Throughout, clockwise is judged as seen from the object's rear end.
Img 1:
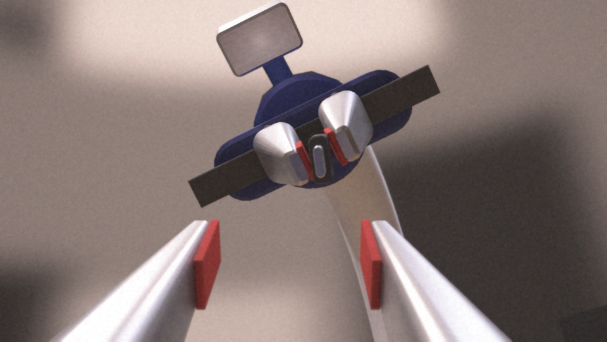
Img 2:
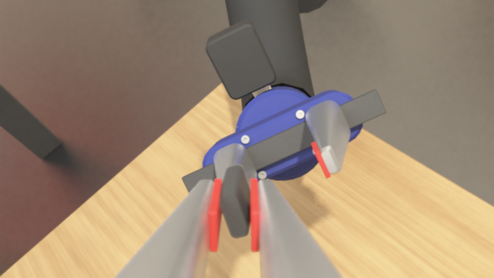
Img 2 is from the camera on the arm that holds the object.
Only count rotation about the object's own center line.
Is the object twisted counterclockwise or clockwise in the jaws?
Counterclockwise
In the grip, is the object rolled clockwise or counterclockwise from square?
Counterclockwise
